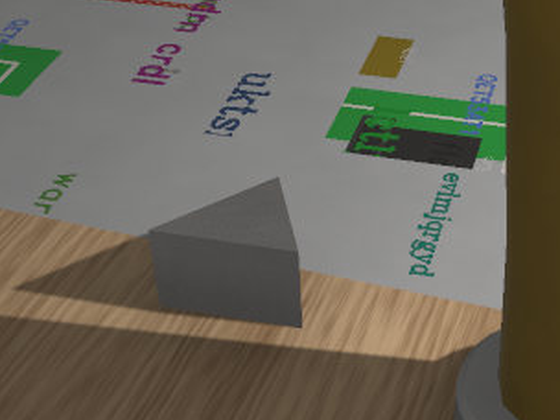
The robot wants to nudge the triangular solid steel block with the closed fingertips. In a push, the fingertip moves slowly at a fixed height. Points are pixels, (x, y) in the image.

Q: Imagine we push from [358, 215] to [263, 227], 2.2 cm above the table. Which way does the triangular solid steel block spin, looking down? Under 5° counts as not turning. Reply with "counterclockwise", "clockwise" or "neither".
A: counterclockwise
